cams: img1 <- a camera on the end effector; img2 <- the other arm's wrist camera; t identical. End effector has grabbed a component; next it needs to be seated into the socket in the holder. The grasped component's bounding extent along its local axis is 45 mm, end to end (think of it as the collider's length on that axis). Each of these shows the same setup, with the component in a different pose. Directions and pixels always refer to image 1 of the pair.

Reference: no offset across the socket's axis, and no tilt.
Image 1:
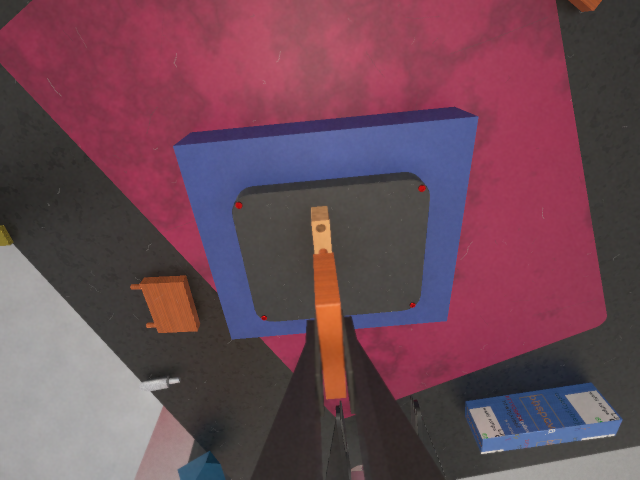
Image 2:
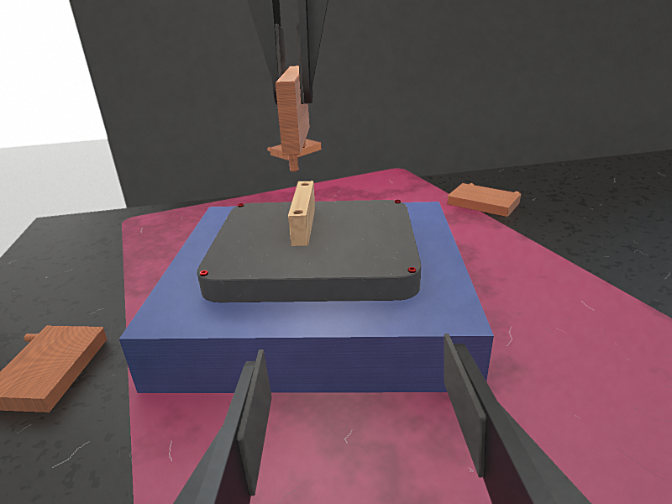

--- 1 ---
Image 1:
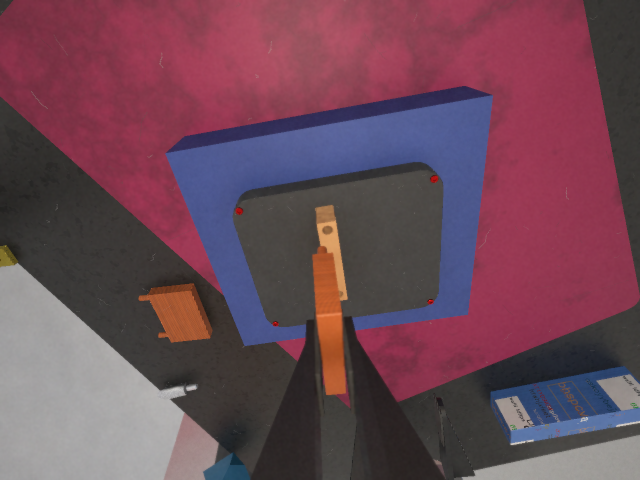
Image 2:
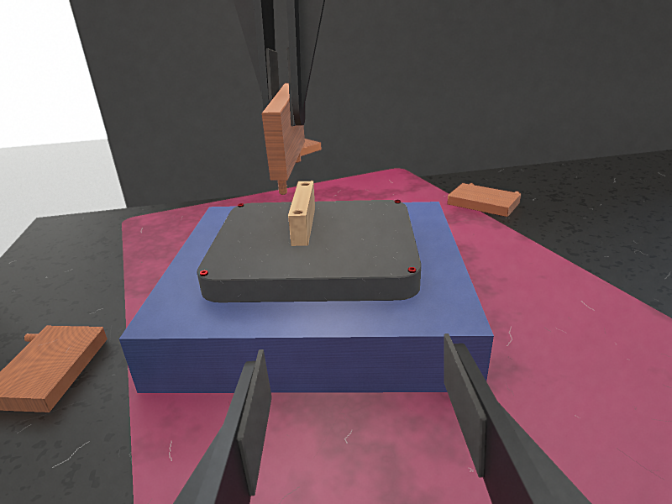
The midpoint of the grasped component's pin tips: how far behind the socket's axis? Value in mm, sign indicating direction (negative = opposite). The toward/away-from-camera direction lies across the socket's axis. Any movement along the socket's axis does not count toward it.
1
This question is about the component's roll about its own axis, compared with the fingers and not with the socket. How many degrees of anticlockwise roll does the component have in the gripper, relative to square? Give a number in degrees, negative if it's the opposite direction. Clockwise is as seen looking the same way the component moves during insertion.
0
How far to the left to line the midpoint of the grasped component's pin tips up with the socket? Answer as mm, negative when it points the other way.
-5
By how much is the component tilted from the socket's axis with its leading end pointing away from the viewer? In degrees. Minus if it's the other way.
-5
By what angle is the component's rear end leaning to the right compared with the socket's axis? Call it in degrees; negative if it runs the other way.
0
